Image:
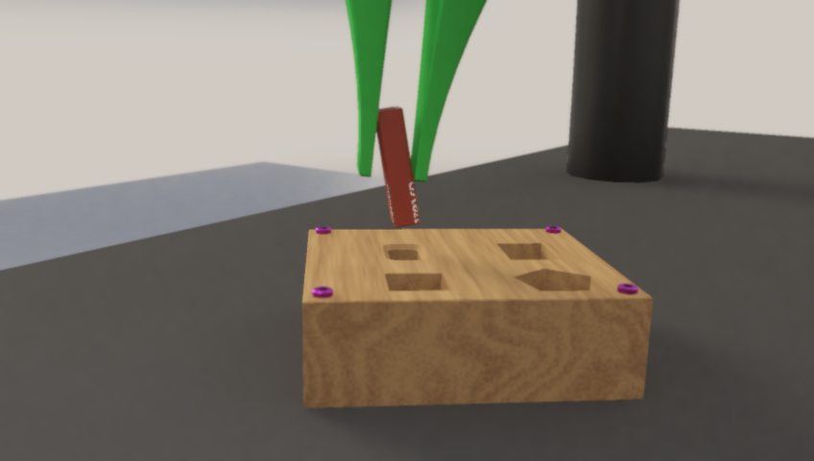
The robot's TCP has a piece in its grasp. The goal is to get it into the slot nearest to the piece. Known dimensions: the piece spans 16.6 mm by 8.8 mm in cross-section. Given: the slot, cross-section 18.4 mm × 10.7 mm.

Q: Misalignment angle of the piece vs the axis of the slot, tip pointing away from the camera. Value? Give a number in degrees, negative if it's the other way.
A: -1

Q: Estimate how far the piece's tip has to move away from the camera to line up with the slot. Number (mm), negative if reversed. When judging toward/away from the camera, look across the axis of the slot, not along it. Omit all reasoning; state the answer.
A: 0

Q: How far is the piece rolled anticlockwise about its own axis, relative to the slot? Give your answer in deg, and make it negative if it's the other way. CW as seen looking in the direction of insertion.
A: 0

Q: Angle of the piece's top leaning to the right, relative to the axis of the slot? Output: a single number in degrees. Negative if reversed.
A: -10

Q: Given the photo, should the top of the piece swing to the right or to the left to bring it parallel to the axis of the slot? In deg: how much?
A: Right, 10 degrees

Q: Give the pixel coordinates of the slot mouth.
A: [404, 251]

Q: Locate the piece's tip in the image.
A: [405, 221]

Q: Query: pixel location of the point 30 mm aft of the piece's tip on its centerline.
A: [391, 133]

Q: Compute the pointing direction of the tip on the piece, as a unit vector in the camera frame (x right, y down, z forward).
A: [0.16, 0.96, 0.21]

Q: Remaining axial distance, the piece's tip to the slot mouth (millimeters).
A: 11 mm

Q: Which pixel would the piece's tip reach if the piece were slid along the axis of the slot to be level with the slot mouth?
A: [404, 251]

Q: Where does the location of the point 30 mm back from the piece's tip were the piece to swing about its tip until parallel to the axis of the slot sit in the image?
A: [407, 132]
